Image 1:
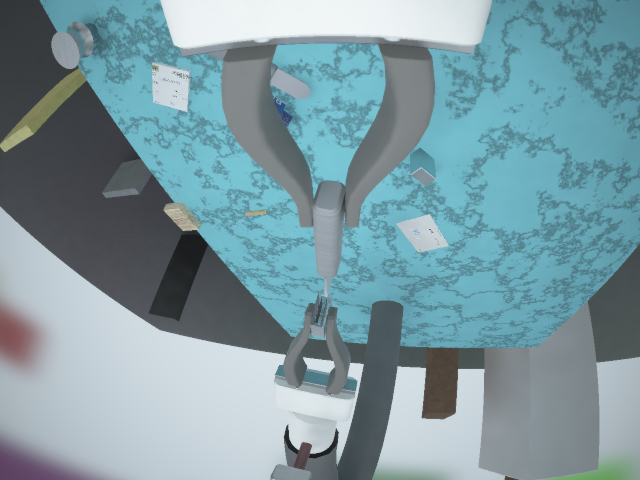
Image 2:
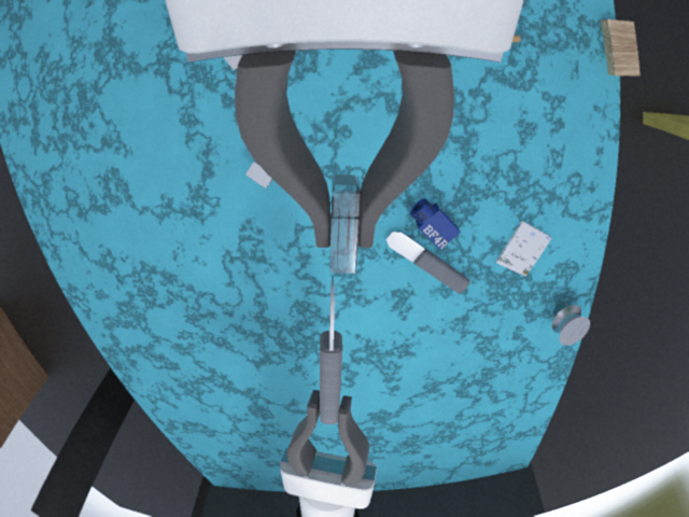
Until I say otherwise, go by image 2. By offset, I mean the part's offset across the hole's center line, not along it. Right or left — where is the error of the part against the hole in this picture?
Left
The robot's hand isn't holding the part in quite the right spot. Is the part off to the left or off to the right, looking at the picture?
It's off to the left.
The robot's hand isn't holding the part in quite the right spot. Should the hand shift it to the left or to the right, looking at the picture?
It should shift it to the right.
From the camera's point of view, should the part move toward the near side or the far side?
Toward the near side.
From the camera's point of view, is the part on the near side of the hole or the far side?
The far side.
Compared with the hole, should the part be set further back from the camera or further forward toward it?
Further forward
